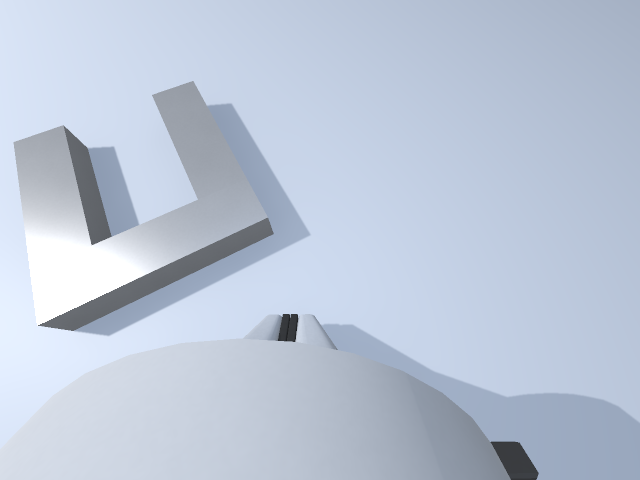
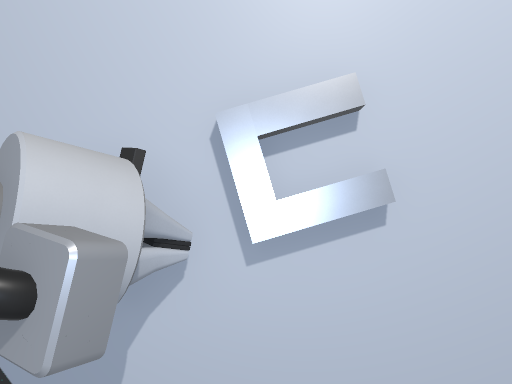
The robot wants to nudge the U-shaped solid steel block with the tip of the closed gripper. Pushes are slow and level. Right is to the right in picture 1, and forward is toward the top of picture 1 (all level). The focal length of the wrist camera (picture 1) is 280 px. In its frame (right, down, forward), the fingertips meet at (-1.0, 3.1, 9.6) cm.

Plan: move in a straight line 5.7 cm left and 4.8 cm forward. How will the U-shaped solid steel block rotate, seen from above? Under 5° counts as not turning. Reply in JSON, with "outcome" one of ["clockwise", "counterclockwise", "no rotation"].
{"outcome": "no rotation"}
